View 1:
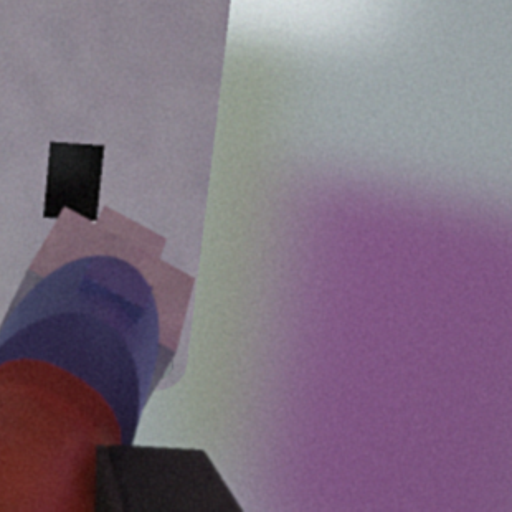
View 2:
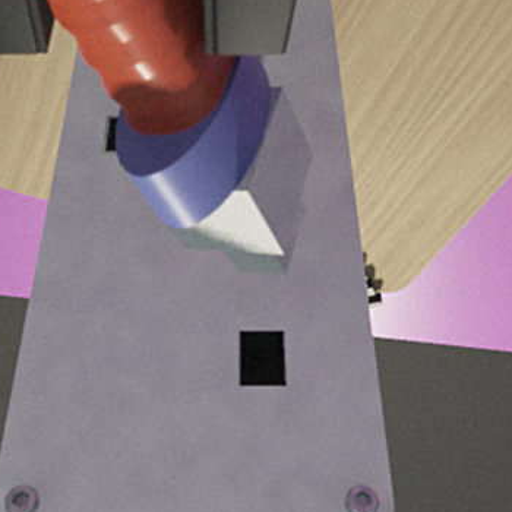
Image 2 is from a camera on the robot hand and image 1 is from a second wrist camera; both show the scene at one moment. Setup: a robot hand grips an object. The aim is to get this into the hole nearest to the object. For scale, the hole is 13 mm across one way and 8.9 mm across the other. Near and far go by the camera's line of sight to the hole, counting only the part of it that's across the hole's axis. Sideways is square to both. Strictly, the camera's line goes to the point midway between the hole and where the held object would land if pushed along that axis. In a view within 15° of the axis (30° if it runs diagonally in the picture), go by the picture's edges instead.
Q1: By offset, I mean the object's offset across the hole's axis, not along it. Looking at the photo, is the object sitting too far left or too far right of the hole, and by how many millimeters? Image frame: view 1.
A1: Too far right, 1.3 mm
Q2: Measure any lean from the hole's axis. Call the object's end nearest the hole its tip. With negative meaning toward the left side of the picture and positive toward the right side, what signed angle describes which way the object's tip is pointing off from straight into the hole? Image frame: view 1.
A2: +21°
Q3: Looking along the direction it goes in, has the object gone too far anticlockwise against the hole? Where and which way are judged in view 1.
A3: No
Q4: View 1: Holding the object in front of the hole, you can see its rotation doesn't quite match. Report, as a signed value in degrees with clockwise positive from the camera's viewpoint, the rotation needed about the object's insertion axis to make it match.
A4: -19 degrees
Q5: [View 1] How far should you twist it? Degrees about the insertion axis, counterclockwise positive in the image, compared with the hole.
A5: +19
